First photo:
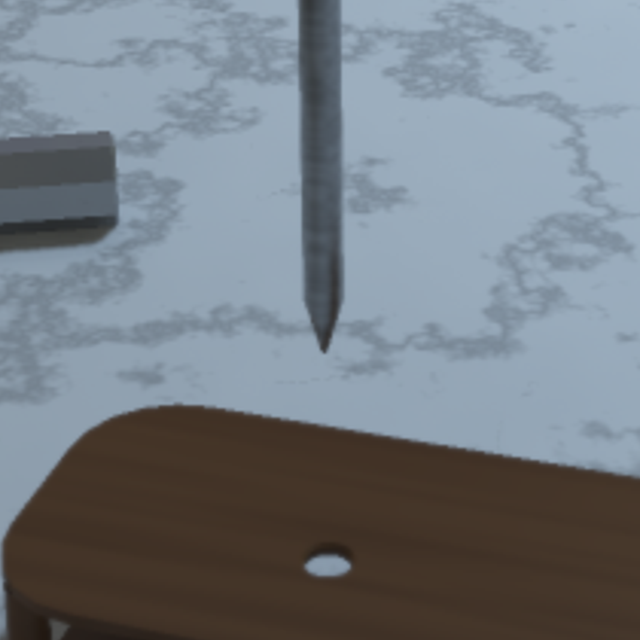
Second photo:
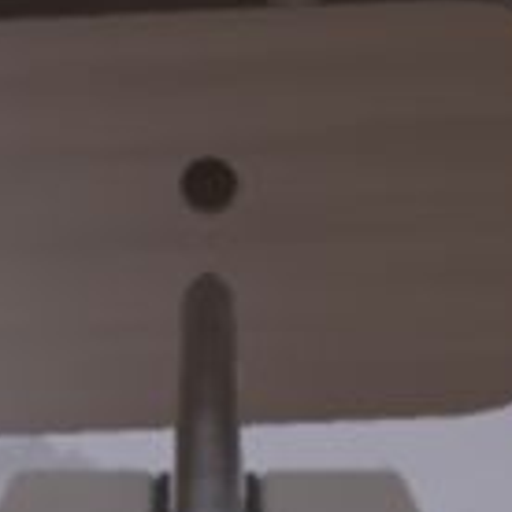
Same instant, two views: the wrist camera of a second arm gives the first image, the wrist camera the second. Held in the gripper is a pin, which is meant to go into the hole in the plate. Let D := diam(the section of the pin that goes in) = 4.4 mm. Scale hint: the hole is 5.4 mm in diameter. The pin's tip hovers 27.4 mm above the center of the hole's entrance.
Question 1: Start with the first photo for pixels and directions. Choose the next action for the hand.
It's lined up and straight, so slide it straight in.
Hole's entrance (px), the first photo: [327, 559]
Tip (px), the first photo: [324, 351]
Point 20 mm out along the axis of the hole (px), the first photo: [325, 407]
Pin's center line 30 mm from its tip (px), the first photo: [320, 99]
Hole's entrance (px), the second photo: [209, 184]
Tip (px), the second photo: [208, 274]
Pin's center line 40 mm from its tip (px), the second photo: [208, 491]
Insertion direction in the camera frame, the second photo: [0.00, -0.24, 0.97]
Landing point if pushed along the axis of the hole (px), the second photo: [208, 180]
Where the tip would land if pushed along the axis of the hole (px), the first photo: [327, 561]
